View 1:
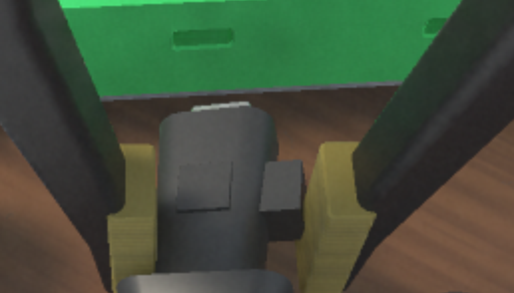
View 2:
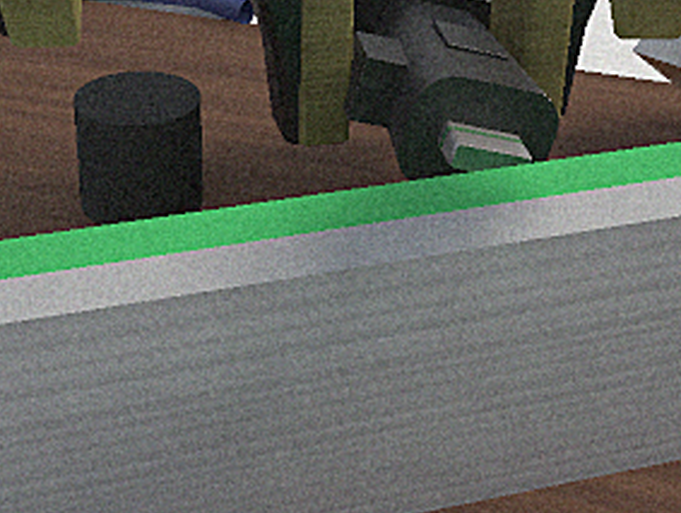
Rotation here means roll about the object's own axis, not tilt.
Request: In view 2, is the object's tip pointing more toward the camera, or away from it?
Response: Toward
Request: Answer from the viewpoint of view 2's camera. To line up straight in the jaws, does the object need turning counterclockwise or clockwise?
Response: Counterclockwise
